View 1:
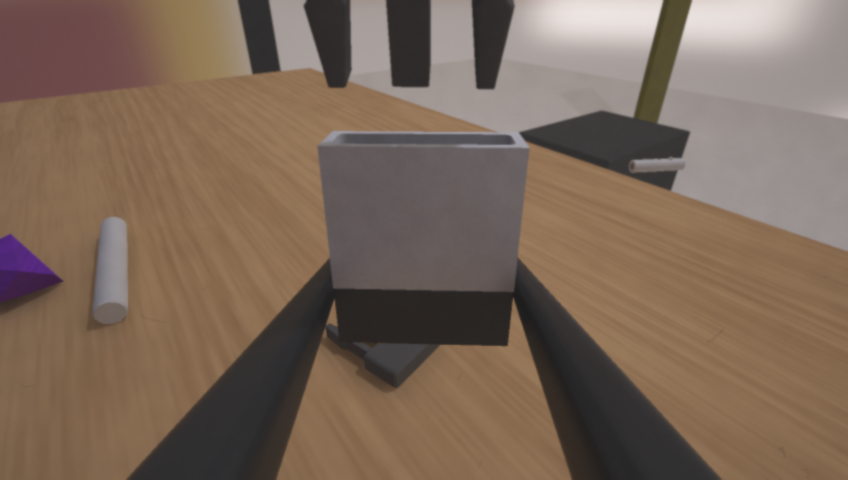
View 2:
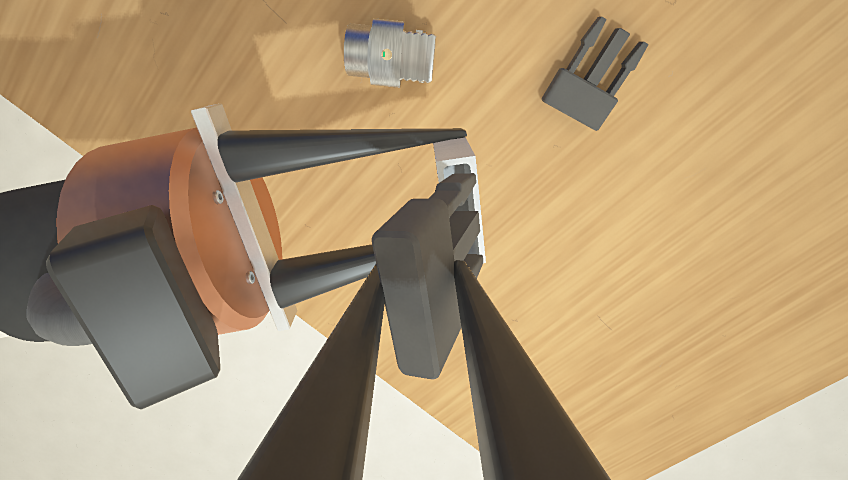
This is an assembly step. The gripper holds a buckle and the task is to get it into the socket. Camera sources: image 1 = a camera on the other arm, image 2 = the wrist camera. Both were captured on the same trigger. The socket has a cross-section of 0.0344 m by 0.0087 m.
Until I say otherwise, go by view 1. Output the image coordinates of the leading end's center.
(411, 78)
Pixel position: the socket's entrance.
(423, 138)
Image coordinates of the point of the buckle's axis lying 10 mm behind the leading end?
(410, 21)
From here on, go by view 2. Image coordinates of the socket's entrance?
(462, 215)
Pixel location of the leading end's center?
(467, 220)
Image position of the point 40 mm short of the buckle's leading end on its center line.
(421, 289)
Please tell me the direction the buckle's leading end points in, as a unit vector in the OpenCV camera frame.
[0.35, -0.43, 0.83]
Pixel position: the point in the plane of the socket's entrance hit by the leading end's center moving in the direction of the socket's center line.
(464, 208)
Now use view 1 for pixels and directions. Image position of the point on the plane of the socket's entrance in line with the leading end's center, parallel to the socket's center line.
(412, 137)
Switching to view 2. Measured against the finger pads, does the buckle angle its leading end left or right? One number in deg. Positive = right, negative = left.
+21
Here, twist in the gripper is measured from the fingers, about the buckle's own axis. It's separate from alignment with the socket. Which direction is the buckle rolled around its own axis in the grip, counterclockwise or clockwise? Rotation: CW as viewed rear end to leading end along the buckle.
Counterclockwise
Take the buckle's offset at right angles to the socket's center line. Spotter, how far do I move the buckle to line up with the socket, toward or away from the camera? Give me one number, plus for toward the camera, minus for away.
-2.0 mm
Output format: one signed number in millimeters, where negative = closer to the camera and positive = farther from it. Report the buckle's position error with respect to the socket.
-2.0
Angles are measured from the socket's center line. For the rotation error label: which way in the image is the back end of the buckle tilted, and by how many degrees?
Left, 21°
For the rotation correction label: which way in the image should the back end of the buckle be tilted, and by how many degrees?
Right, 21°
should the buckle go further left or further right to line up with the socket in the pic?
further left
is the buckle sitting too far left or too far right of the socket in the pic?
too far right
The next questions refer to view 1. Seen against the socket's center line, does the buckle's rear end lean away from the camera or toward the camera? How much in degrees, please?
Toward, 21 deg
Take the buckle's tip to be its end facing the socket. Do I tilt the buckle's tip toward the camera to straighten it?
Yes.
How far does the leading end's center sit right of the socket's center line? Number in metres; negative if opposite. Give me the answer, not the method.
-0.0022
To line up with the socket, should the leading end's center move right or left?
Right
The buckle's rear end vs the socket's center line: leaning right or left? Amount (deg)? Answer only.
Left, 1 deg
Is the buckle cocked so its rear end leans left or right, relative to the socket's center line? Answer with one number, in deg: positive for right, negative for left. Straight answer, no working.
-1
